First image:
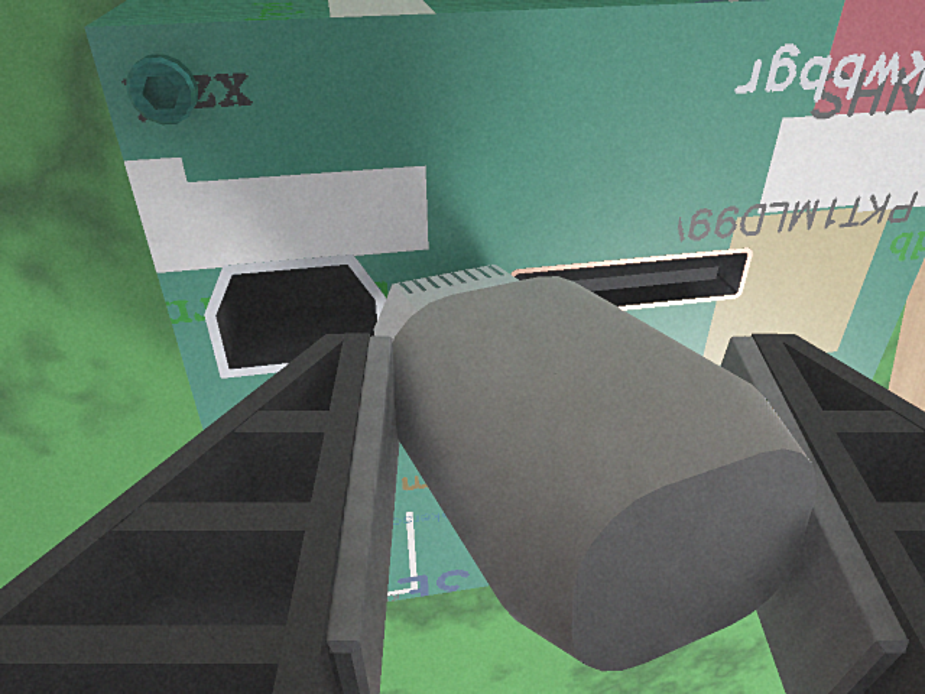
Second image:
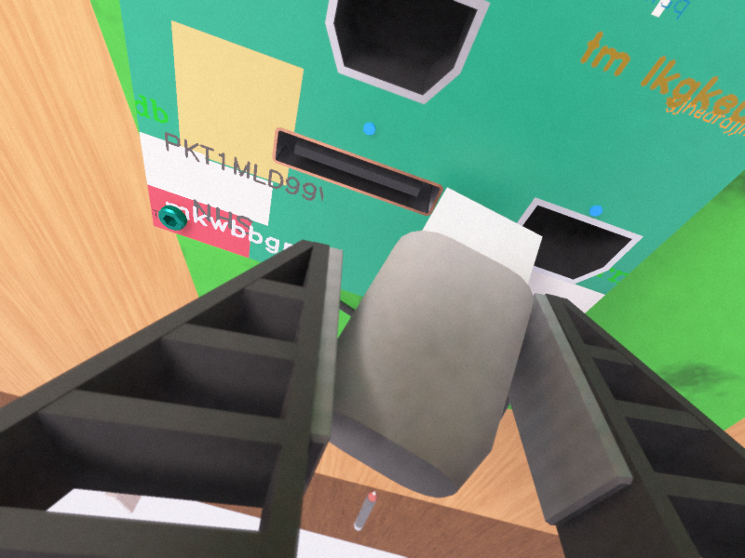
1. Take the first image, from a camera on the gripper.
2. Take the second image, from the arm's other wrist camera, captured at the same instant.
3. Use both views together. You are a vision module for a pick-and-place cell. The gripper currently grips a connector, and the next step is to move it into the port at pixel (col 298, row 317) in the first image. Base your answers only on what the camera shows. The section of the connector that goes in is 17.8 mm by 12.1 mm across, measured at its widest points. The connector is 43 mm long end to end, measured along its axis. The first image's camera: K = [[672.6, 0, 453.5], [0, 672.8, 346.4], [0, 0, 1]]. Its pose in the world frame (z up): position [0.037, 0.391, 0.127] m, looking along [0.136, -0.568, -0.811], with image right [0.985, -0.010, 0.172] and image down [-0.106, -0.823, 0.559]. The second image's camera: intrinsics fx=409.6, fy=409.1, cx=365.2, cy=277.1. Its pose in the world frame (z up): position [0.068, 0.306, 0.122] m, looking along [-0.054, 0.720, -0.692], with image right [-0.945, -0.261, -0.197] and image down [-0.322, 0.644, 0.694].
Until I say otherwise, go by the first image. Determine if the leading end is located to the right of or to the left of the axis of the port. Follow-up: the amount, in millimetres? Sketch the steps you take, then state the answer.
Leading end at (447, 322), port at (298, 317)
Gap along the axis ≈ 4.7 mm
Pushed straight in, it lands at (441, 302)
Its miss has a component of 143.4 px to the right
Scale that way ≈ 8.33 px/mm
Offset = 143.4 / 8.33 = 17.2 mm
Final answer: right, 17.2 mm

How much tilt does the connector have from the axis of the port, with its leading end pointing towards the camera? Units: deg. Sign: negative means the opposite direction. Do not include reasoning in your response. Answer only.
-8

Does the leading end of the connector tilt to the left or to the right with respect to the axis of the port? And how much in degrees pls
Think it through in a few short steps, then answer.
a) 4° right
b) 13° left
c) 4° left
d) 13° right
Leading end at (447, 322)
30 mm back along its center line: (589, 457)
If it were straight, that would be at (508, 518)
The difference has a component of 84.4 px to the right
At about 12.24 px/mm, that's 84.4 / 12.24 = 6.9 mm
Its tail end leans asin(6.9 / 30) = 13° that way, so its leading end points to the left
Final answer: b

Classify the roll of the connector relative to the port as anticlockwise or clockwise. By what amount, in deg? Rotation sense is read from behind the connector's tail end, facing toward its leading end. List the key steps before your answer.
Across its leading end, its midline runs from (374, 338) to (515, 307)
Matched to the port, that would run from (374, 338) to (515, 307)
So it's rolled about 0°
Final answer: 0°
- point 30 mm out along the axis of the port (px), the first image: (292, 506)
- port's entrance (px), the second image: (563, 247)
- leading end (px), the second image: (478, 233)
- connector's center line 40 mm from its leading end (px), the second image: (388, 434)
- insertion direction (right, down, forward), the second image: [0.20, -0.69, 0.69]
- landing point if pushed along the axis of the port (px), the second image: (479, 217)

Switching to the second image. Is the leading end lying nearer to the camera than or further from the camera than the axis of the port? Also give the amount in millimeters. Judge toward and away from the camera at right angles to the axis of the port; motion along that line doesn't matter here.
nearer, 9.6 mm
